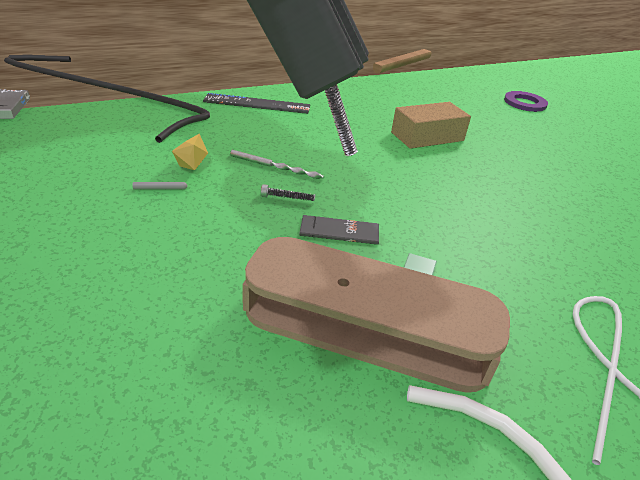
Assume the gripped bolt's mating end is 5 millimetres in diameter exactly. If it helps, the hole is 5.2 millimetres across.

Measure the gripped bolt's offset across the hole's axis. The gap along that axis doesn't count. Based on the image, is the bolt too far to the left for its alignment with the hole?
Yes

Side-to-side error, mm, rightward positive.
-4.2 mm

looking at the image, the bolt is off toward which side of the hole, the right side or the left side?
the left side

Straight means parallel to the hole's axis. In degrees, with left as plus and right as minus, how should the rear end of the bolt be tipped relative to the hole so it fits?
-23°

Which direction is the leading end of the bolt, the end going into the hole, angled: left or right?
right

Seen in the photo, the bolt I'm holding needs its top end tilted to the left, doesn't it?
No

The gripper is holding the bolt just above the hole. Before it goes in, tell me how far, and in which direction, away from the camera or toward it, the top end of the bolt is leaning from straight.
2 degrees, away from the camera

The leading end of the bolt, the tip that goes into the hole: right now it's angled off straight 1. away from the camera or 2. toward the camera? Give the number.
2
